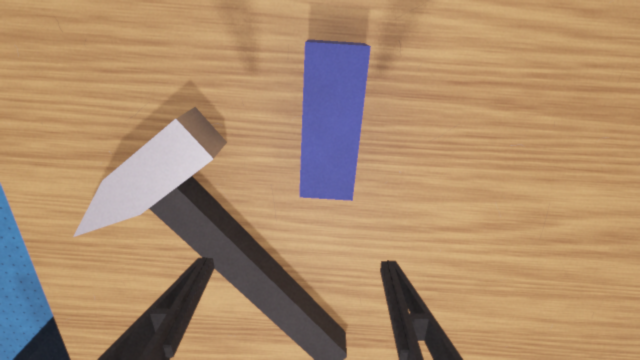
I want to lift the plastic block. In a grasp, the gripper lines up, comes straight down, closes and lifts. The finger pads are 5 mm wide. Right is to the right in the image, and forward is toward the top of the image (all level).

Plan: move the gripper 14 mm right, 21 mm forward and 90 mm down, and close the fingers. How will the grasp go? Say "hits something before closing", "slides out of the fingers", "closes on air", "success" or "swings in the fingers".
success

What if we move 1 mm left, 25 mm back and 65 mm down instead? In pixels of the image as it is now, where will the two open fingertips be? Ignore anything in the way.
(253, 222) and (358, 223)
